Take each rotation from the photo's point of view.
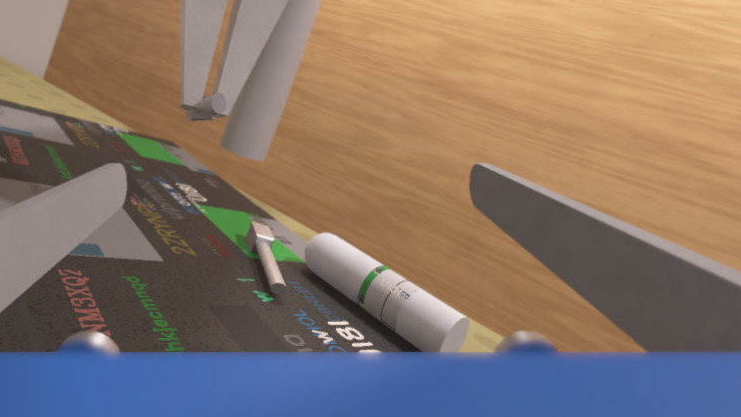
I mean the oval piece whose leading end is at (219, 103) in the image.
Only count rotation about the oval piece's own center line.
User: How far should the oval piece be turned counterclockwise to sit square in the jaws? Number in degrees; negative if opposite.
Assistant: -16.8
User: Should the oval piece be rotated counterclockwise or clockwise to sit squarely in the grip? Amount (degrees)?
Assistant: 16.8° clockwise
